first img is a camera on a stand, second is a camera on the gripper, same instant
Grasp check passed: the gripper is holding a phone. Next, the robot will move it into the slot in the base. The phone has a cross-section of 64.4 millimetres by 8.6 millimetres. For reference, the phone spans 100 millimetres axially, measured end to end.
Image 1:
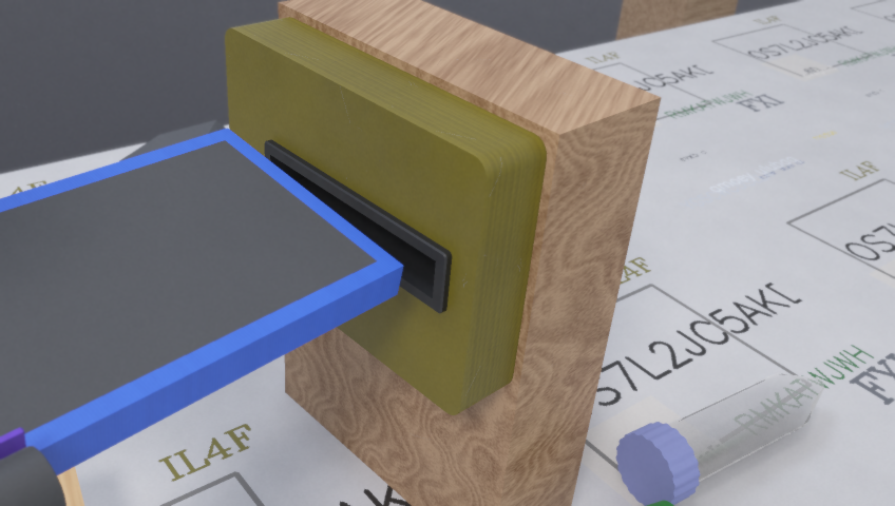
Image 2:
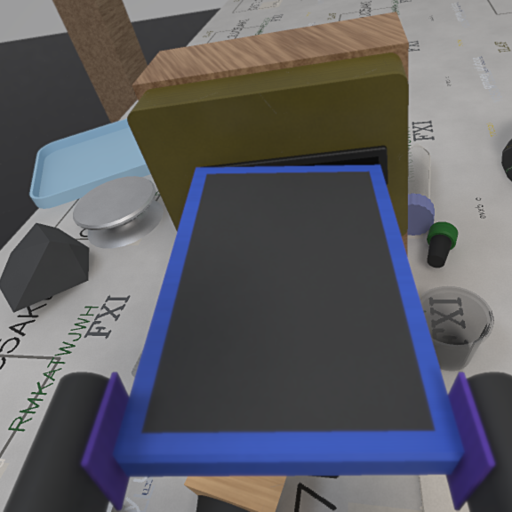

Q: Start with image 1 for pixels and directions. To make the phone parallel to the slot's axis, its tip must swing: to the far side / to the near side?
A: near side
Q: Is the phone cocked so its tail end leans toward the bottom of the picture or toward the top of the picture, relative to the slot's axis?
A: down
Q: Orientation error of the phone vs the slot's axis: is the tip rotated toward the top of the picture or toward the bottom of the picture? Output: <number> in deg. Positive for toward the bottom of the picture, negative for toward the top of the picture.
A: -2
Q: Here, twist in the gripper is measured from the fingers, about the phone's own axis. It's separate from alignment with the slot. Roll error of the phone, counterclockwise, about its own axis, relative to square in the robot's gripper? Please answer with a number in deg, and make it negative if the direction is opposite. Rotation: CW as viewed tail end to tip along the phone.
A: 1
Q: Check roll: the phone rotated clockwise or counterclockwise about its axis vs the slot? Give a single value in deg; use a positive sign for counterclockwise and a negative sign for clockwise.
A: -9
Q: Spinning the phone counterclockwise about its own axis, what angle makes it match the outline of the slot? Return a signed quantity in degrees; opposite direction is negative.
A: 9
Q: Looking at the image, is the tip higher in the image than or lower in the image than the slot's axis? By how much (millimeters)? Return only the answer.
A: higher, 6.7 mm
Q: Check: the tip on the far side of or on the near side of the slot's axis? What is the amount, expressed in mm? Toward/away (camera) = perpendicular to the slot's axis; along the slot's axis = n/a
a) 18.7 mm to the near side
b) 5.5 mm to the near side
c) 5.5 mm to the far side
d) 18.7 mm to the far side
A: b
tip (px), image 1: (311, 205)
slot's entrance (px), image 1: (345, 221)
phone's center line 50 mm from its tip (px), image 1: (123, 281)
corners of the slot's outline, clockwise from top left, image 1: (270, 154), (435, 261), (432, 298), (271, 188)
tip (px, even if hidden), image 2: (288, 175)
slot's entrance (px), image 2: (292, 177)
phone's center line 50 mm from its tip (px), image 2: (288, 276)
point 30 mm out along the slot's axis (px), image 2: (287, 227)
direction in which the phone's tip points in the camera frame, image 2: [0.00, -0.67, 0.75]
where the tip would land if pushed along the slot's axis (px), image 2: (290, 158)
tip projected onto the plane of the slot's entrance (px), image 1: (347, 192)
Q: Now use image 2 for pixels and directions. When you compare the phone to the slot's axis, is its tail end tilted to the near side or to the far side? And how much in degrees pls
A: near side, 1°
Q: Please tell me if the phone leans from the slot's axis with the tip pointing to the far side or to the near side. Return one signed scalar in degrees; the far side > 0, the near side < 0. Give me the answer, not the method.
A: 1
